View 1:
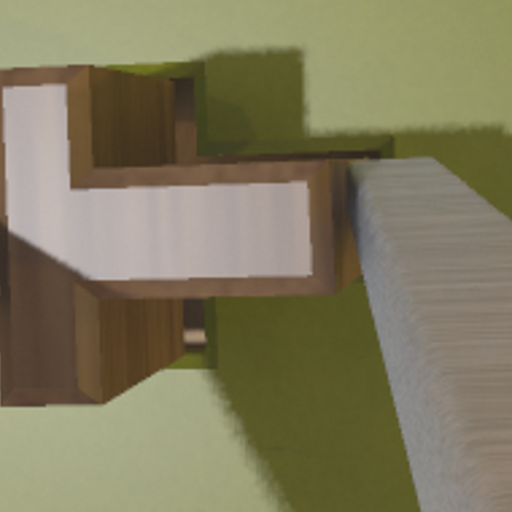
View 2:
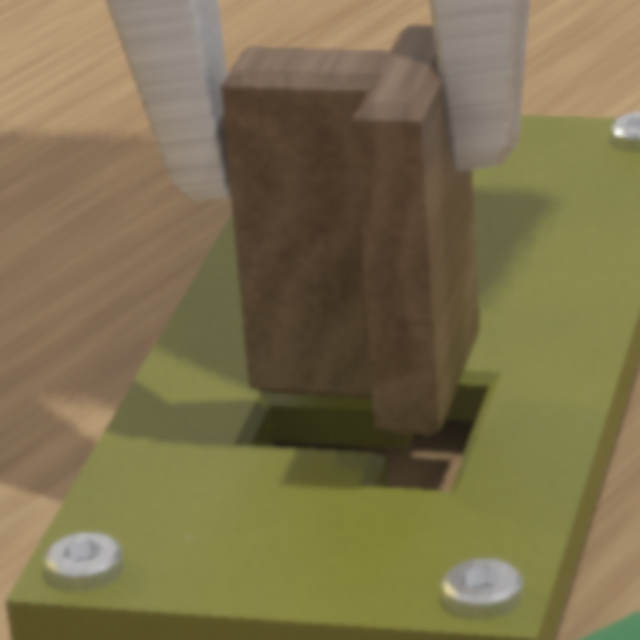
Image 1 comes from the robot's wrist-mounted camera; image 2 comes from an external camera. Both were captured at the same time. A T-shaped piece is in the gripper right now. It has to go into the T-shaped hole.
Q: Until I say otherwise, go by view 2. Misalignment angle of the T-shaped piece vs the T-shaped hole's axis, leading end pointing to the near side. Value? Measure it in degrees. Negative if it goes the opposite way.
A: 0
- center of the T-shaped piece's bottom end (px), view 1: (233, 215)
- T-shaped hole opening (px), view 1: (240, 213)
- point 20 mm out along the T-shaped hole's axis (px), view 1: (200, 222)
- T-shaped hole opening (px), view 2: (362, 423)
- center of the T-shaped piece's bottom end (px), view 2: (359, 384)
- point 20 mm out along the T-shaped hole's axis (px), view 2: (347, 229)
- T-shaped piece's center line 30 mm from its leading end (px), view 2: (337, 83)
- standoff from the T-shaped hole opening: 4.2 mm
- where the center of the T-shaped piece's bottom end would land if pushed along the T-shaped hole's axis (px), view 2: (362, 423)
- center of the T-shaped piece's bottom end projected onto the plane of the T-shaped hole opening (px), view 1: (240, 213)
